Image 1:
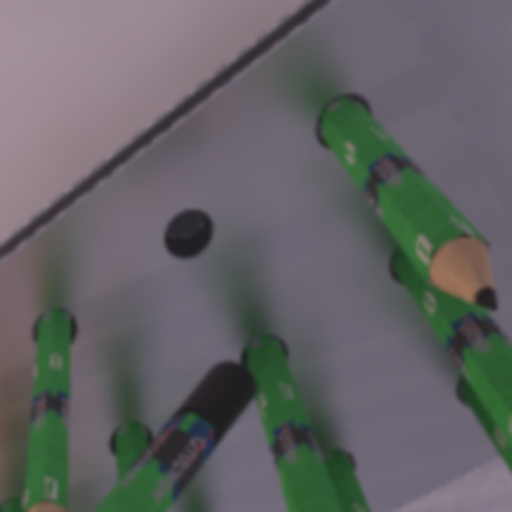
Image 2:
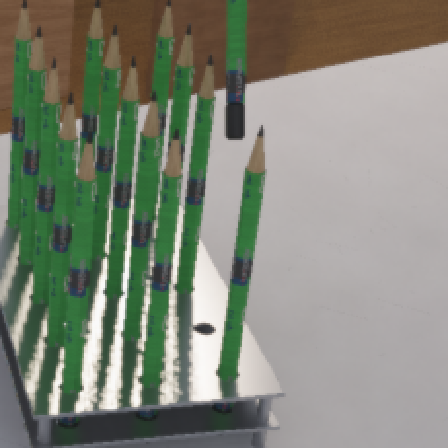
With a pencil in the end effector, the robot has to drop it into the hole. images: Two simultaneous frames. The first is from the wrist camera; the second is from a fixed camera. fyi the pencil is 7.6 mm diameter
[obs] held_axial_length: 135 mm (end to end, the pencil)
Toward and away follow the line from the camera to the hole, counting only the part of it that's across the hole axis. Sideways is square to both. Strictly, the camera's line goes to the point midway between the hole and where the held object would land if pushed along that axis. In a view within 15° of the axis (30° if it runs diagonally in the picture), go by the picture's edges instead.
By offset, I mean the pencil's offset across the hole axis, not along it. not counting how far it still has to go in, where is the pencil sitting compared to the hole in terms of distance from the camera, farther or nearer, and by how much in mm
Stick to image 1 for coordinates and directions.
nearer, 2 mm
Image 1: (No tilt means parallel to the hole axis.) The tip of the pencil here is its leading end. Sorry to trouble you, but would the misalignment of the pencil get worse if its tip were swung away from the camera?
No
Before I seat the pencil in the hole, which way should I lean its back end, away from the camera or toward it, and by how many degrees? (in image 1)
Toward the camera, by 4.1 degrees.
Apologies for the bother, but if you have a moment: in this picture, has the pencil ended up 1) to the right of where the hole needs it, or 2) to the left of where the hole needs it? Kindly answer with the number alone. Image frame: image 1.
1
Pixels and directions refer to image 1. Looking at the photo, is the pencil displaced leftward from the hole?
No
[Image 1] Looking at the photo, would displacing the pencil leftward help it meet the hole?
Yes
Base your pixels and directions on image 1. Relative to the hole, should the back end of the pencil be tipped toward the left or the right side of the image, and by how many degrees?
Toward the right side, 31.3 degrees
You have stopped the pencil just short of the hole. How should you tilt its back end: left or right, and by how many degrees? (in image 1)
Right, 31.3°
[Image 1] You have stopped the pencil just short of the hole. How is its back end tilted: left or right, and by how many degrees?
Left, 31.3°
